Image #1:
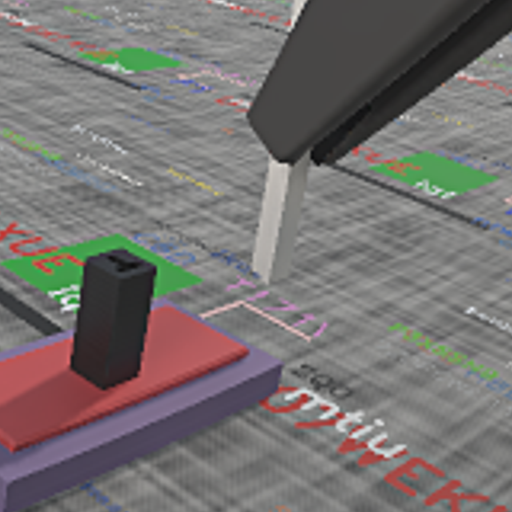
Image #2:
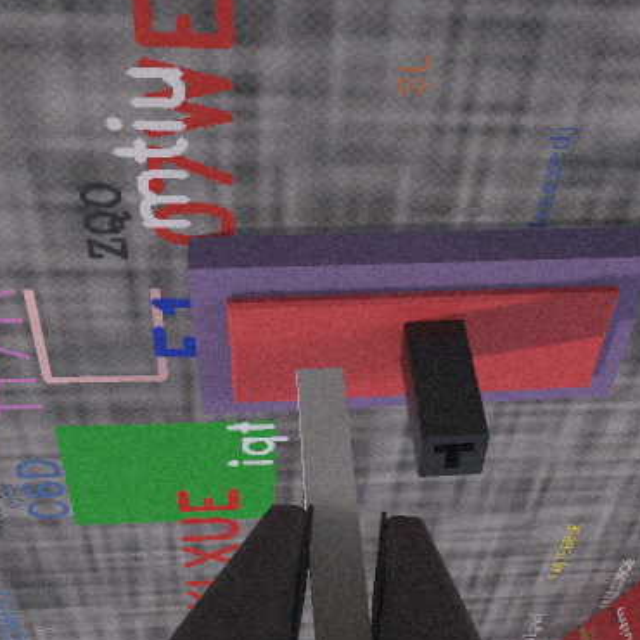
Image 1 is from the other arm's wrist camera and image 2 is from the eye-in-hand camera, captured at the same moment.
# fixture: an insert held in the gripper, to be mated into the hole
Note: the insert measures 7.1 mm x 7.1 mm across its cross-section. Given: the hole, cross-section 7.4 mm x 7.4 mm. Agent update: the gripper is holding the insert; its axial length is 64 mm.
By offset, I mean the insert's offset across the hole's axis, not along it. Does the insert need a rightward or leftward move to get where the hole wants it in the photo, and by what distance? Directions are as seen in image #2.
Rightward, 20.6 mm

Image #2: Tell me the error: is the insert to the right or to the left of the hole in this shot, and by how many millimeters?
To the left, 20.6 millimeters

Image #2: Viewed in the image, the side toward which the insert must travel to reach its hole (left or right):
Right

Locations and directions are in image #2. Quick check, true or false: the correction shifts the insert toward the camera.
False

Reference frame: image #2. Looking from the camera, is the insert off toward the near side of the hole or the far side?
Near side
